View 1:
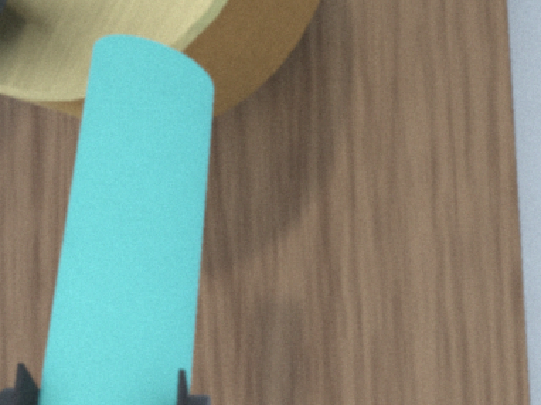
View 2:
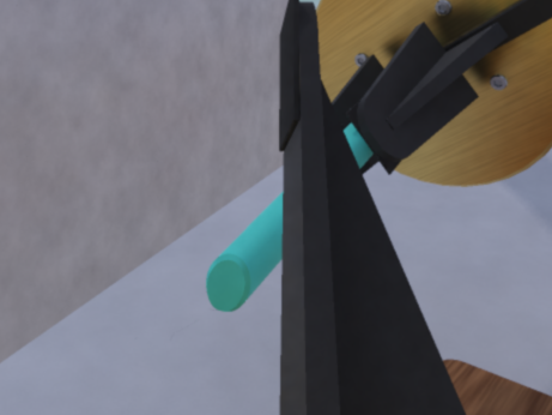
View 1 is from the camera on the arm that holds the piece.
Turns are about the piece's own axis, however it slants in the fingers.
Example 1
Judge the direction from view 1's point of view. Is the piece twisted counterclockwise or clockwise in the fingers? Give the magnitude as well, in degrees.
clockwise, 24 degrees
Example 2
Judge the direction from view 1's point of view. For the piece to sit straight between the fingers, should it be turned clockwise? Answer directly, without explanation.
no
